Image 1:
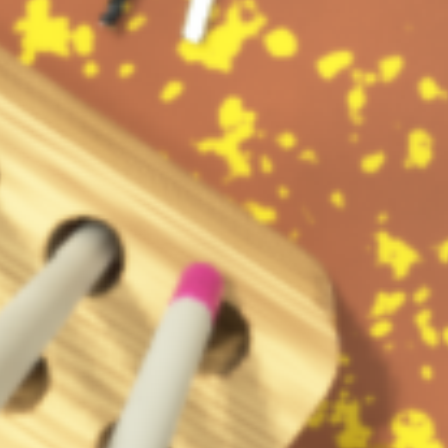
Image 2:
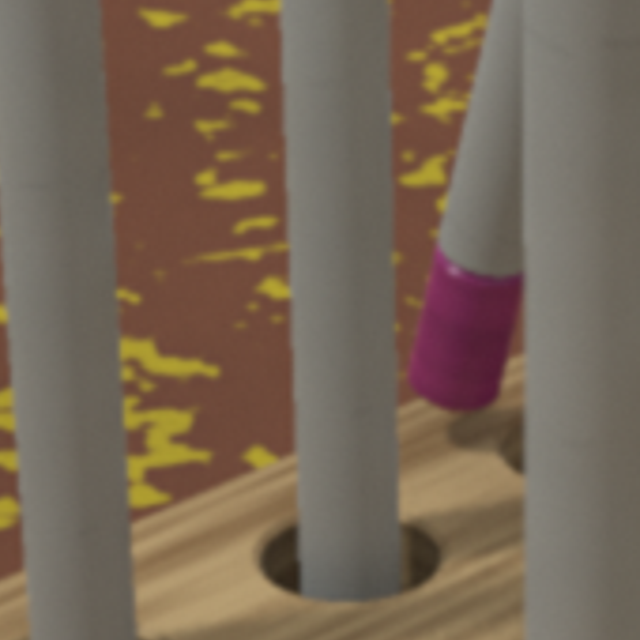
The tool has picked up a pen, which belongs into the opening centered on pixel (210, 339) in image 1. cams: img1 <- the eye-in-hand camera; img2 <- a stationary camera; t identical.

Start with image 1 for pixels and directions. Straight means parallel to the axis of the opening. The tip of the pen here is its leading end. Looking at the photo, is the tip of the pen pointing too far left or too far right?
It's pointing too far right.

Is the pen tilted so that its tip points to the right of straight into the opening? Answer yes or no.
yes

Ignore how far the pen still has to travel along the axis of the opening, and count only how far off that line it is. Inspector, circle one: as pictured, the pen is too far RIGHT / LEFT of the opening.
Left

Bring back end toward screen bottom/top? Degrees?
Toward screen top, 14°

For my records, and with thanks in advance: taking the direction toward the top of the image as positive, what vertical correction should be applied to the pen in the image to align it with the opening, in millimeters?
-11.4 mm
